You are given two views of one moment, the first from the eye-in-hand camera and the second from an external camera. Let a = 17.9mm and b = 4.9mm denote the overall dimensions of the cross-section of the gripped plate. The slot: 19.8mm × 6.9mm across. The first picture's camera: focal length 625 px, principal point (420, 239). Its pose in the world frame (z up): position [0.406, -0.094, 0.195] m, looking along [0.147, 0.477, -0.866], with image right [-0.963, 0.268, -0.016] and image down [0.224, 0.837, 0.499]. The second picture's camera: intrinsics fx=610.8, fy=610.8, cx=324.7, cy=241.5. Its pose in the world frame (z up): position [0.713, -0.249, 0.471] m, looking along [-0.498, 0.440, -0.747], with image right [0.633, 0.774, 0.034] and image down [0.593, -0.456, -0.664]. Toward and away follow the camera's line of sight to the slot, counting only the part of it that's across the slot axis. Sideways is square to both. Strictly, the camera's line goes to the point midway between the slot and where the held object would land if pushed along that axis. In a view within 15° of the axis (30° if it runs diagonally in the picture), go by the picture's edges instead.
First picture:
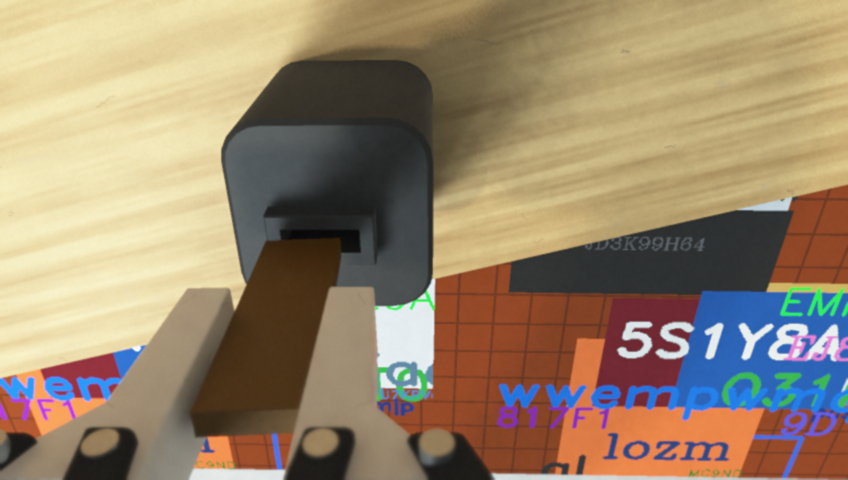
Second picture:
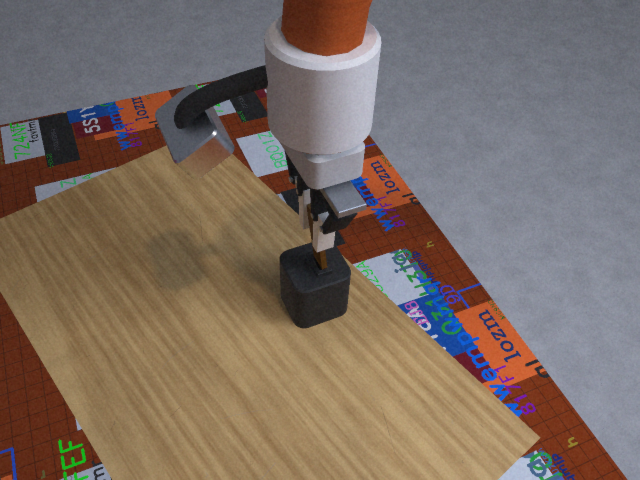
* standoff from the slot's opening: 0.0034 m
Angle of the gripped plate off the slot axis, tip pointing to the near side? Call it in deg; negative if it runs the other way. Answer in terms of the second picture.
1
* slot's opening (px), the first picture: (320, 241)
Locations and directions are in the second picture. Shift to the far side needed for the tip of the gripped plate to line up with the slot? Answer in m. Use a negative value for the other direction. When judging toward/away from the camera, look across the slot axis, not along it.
0.0032
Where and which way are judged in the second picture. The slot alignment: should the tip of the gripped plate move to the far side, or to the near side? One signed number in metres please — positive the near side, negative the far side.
-0.0032
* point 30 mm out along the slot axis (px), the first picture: (298, 314)
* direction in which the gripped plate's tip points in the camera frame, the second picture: [0.09, 0.67, 0.74]
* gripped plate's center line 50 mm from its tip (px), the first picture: (267, 370)
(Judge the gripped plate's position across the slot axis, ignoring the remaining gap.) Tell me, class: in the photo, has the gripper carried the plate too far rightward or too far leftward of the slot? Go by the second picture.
It has carried it too far rightward.
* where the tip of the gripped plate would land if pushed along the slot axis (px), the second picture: (320, 264)
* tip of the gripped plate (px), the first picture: (304, 248)
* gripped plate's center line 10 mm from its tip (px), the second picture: (319, 254)
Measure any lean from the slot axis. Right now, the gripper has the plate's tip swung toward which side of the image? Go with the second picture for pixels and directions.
Right
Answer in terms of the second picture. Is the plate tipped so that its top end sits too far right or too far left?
left
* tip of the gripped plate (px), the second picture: (320, 261)
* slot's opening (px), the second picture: (318, 261)
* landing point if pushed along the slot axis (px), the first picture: (306, 241)
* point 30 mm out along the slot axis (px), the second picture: (319, 238)
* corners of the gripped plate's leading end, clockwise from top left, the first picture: (265, 240), (340, 237), (341, 256), (268, 258)
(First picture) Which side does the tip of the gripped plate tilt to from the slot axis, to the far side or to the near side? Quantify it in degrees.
far side, 7°
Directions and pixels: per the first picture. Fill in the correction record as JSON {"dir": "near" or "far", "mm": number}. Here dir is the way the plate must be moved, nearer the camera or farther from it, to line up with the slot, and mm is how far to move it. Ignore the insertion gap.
{"dir": "near", "mm": 1.2}
